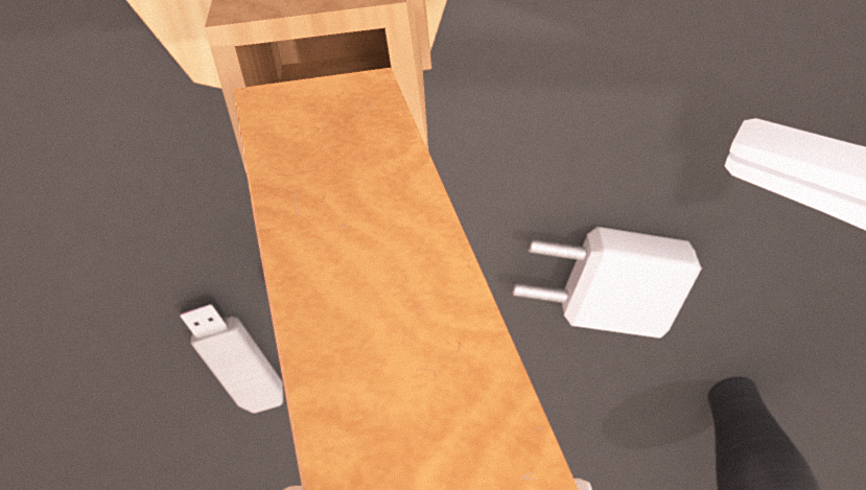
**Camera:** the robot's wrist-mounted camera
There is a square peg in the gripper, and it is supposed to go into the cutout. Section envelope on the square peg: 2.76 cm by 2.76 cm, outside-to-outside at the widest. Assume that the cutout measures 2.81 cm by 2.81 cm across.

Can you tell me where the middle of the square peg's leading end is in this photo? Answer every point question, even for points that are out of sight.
(320, 145)

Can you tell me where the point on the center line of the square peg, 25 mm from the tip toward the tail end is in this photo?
(343, 225)

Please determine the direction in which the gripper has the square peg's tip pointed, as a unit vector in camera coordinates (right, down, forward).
[-0.24, -0.60, 0.76]

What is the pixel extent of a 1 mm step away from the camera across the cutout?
4.4

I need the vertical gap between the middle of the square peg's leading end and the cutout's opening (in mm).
14.9

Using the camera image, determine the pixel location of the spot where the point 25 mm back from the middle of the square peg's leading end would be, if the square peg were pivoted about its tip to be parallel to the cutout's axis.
(313, 231)

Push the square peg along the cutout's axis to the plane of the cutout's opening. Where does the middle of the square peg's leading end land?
(323, 101)

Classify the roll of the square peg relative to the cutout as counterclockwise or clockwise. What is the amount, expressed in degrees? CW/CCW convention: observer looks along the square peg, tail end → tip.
6° clockwise

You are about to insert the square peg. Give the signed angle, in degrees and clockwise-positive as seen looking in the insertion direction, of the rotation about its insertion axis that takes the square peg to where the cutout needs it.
-6°

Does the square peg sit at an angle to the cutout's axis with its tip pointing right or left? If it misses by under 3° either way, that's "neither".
Left

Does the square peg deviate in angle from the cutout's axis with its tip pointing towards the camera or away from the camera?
Away

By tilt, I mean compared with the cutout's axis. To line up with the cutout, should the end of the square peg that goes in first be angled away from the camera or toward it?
toward

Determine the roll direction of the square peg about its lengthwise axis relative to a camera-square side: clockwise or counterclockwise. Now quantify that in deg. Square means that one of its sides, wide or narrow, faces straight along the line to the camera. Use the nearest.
9° clockwise
